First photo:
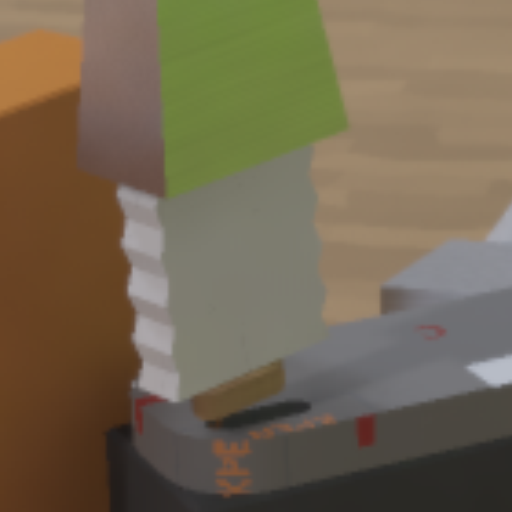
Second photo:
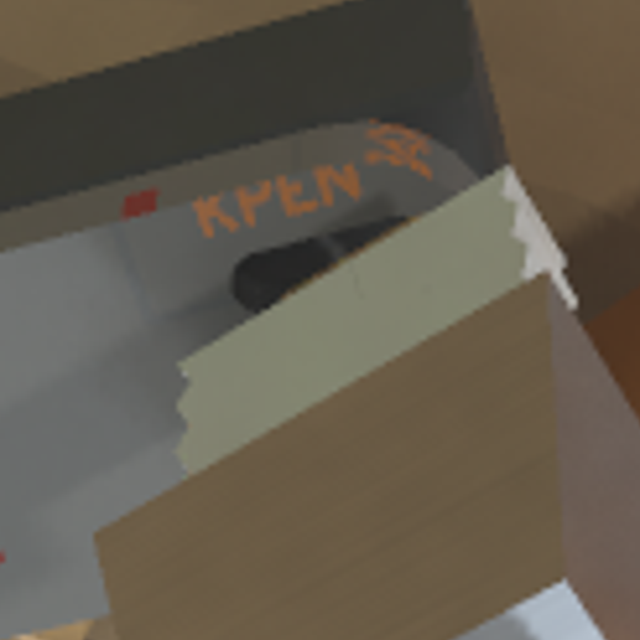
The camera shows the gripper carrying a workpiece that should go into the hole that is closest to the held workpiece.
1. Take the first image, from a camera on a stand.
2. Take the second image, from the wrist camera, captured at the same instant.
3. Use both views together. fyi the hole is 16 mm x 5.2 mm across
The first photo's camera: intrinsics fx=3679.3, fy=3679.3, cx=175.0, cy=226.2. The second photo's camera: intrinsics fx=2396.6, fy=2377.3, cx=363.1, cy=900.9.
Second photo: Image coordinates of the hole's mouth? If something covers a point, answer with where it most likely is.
(331, 266)
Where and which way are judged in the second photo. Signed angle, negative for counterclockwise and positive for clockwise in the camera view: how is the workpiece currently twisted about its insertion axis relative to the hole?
-16°
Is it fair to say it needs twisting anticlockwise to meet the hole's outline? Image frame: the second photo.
No
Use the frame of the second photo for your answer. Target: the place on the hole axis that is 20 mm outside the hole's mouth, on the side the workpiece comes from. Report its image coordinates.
(329, 384)
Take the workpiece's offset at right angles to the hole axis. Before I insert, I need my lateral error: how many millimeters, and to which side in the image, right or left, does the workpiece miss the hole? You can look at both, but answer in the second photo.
2.6 mm, right
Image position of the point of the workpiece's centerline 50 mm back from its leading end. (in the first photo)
(205, 66)
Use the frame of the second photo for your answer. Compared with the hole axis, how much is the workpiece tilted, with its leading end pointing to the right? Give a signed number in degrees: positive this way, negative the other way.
-3
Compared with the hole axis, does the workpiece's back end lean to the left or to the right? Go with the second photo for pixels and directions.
right
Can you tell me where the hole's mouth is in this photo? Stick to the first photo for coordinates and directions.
(258, 415)
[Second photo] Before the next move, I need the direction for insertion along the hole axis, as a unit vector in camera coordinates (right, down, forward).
[0.00, -0.63, 0.78]
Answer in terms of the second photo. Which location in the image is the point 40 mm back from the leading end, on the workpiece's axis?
(396, 538)
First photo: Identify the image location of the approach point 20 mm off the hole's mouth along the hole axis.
(251, 283)
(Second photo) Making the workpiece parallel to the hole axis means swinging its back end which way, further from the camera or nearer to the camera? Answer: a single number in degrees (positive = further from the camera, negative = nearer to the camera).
1
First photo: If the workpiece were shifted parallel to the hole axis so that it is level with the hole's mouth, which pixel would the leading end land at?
(240, 417)
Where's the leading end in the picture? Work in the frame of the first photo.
(239, 401)
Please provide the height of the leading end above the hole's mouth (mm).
2.4 mm
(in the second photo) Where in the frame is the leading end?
(365, 279)
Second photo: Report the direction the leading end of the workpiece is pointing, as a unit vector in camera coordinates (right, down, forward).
[-0.05, -0.61, 0.79]
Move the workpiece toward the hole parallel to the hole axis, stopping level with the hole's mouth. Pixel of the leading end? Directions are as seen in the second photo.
(365, 266)
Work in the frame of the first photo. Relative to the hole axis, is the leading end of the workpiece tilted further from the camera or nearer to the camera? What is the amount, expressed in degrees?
further, 1°
